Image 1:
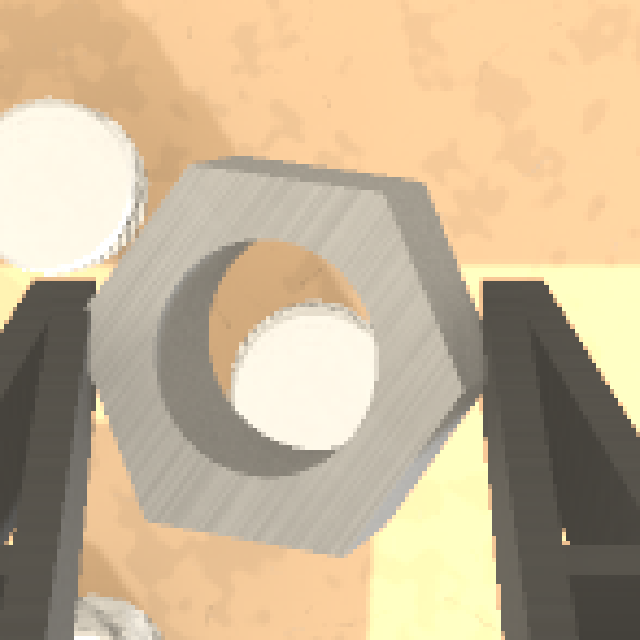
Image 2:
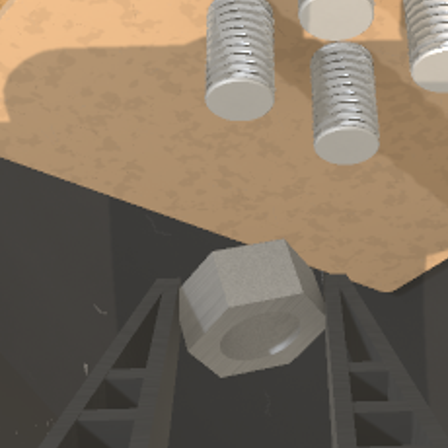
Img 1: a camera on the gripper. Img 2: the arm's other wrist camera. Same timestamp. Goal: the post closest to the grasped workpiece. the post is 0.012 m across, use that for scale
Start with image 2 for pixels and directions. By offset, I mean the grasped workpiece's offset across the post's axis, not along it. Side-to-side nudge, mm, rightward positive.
-0.6 mm

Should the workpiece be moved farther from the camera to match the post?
No

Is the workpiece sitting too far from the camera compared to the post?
Yes

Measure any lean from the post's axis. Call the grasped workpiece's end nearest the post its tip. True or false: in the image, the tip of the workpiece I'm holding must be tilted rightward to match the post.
True

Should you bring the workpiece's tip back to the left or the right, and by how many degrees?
The right, 15°

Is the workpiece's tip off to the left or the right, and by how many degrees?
The left, 15°

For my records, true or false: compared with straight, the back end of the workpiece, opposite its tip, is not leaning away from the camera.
True
